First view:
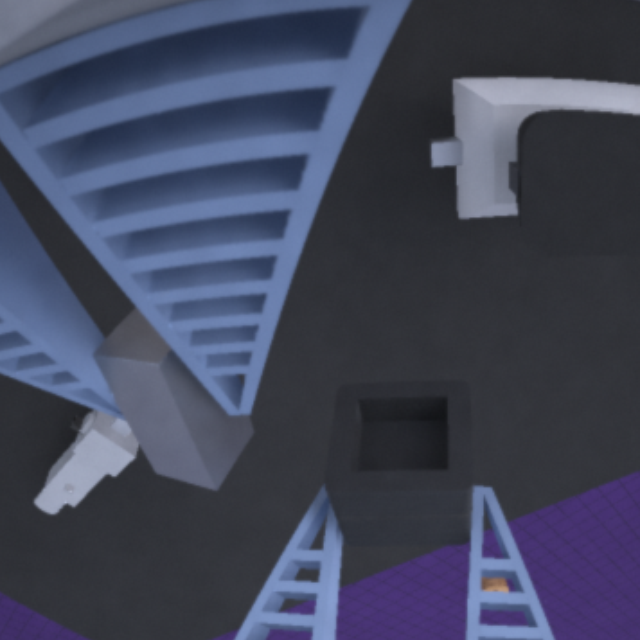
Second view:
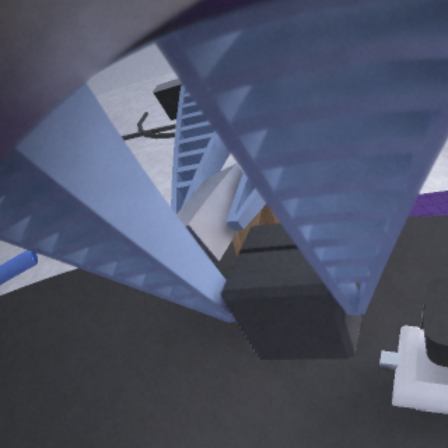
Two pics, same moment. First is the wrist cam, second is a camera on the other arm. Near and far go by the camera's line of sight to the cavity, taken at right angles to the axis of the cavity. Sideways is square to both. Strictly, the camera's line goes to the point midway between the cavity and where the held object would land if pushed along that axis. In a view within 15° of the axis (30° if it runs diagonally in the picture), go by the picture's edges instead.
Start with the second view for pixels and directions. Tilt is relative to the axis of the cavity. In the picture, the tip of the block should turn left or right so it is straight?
right

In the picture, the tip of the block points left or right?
left

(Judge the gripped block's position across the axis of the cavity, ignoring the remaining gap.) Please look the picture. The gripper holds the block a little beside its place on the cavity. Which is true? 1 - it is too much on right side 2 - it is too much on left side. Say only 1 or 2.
2

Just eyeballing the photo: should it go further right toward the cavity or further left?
It should go further right.
